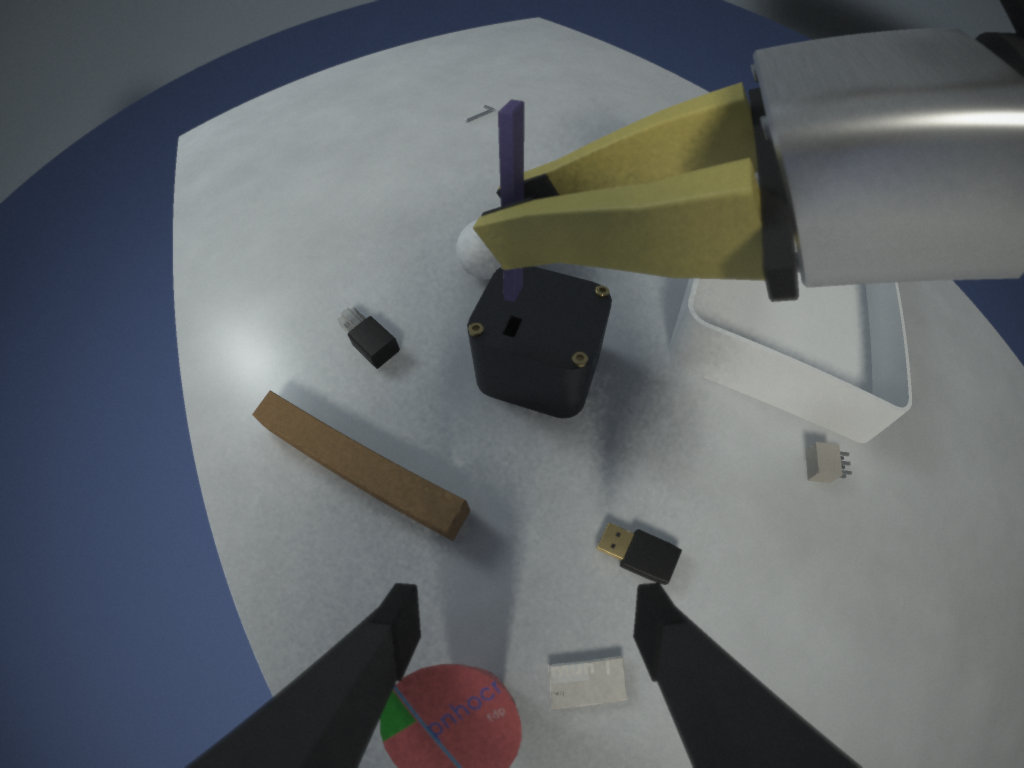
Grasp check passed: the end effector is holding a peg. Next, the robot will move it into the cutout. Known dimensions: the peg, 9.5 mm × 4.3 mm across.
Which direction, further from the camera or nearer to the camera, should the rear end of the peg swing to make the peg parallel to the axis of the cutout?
nearer
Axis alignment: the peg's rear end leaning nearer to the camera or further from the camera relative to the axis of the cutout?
further
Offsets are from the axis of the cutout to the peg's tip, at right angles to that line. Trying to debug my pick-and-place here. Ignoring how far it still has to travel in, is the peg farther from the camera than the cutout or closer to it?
Closer
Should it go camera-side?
No.
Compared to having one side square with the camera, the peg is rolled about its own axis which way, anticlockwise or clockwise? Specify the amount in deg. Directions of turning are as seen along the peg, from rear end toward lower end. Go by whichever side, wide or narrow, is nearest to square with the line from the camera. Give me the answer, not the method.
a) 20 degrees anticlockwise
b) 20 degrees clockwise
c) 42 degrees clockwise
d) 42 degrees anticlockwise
b
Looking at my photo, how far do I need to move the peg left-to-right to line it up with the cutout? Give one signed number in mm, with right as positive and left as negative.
-0.8 mm
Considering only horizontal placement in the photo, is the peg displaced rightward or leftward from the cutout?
It's displaced rightward.
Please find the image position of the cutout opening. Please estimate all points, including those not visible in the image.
[512, 326]
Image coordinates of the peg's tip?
[513, 293]
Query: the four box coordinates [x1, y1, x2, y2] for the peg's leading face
[505, 284, 521, 302]
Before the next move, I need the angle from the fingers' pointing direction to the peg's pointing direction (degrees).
58 degrees
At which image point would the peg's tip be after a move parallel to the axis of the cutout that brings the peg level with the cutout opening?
[514, 327]
